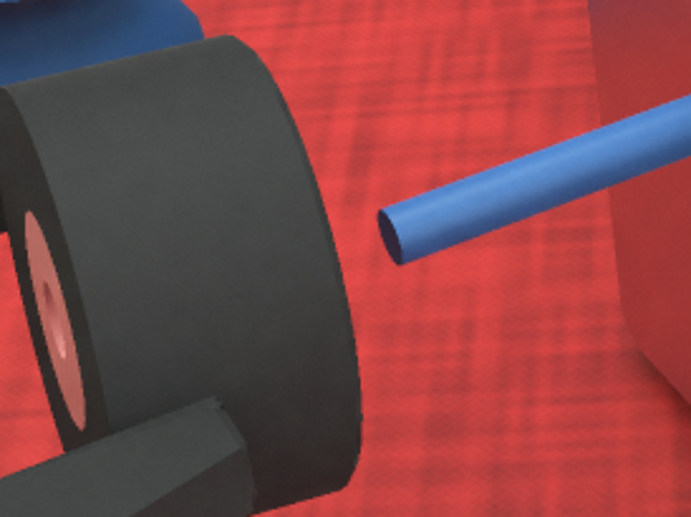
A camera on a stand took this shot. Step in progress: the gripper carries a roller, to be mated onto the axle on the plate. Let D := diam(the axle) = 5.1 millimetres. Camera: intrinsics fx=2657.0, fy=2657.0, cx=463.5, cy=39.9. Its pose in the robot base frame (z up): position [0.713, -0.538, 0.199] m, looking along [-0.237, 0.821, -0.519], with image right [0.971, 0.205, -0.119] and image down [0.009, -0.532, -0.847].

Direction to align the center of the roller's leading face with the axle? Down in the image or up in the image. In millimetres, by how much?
down, 1.3 mm
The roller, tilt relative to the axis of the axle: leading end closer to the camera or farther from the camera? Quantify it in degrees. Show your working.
Leading end at [287, 260]
20 mm back along its center line: [62, 318]
If it were straight, that would be at [70, 340]
The difference has a component of 0.5 px farther from the camera
At about 1.67 px/mm, that's 0.5 / 1.67 = 0.3 mm
Its tail end leans asin(0.3 / 20) = 1° that way, so its leading end points closer to the camera
Answer: closer, 1°
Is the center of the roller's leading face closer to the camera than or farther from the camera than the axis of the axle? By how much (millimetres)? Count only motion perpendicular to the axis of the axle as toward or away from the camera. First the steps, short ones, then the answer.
Leading end at [287, 260], axle at [389, 237]
Gap along the axis ≈ 7.2 mm
Pushed straight on, it lands at [362, 231]
Its miss has a component of 23.8 px farther from the camera
Scale that way ≈ 2.97 px/mm
Offset = 23.8 / 2.97 = 8.0 mm
Answer: farther, 8.0 mm
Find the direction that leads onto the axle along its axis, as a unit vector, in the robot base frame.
[0.79, 0.61, 0.00]
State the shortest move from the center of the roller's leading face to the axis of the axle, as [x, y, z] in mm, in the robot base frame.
[4.4, -5.7, 3.7]
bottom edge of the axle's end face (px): [400, 266]
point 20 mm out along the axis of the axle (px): [170, 319]
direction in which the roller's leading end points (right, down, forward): [0.93, -0.22, 0.29]
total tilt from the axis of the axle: 6°
